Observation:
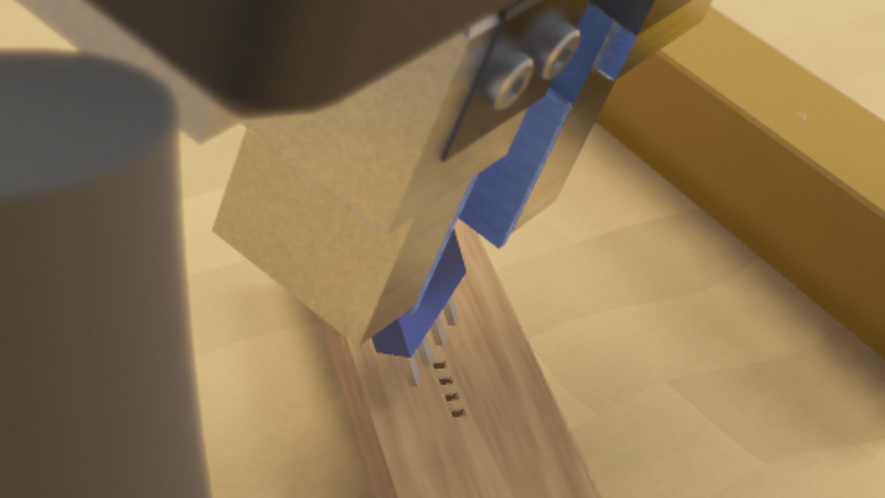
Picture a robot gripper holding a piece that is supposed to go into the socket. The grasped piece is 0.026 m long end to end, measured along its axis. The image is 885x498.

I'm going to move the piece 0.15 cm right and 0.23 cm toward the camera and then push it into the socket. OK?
Not yet. Tilt the piece's back end 13° right and 10° away from the camera, pivoting on its tip. Twist it 39° counterclockwise, as seen from its back end. Then make that move, and slide it straight in.

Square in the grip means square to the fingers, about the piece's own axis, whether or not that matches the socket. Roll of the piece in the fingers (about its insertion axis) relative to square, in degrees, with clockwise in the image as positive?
-7°

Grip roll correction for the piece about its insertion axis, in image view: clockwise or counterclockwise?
clockwise

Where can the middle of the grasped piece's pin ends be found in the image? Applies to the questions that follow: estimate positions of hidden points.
(434, 352)

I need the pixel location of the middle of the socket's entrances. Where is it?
(448, 388)

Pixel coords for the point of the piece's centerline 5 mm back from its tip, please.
(425, 321)

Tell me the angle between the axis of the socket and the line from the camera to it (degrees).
57°

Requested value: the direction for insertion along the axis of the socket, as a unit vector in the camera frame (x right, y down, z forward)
[-0.03, 0.86, 0.52]

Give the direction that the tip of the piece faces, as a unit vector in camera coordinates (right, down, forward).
[0.18, 0.74, 0.65]

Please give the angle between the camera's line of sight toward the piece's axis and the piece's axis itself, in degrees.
50°

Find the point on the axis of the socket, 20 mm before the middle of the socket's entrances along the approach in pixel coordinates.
(447, 238)

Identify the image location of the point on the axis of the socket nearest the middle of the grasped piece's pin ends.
(447, 362)

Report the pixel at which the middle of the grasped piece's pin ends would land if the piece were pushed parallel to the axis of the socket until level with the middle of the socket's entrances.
(435, 377)
